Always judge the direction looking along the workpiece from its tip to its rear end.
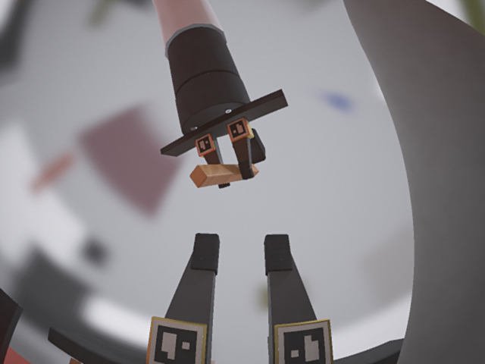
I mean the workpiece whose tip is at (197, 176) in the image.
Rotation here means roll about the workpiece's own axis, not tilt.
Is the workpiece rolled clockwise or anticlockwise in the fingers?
anticlockwise
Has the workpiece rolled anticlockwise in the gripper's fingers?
yes
